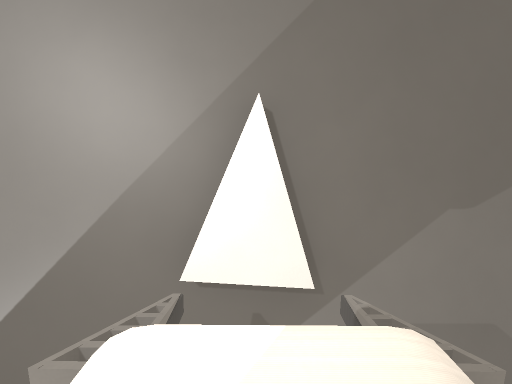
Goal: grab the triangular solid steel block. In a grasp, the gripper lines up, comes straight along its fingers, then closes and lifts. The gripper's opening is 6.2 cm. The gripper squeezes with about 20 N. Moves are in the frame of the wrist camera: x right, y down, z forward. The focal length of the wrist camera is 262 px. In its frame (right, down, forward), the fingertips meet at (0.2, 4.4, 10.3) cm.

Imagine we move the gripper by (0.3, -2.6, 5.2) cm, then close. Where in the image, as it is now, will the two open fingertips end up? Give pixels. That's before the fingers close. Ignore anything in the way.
(212, 221) and (317, 222)

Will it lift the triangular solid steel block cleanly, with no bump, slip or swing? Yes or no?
No

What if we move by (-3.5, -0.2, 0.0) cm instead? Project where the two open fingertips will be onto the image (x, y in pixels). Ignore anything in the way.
(94, 298) and (251, 300)

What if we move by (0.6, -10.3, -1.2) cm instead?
(192, 22) and (368, 25)

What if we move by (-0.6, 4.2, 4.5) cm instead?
(194, 343) and (304, 344)

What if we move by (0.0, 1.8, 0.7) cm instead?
(188, 338) and (335, 339)

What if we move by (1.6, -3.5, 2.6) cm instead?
(230, 209) and (355, 210)

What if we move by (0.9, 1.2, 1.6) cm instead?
(212, 313) and (349, 314)

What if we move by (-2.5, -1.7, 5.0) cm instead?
(163, 237) and (269, 238)
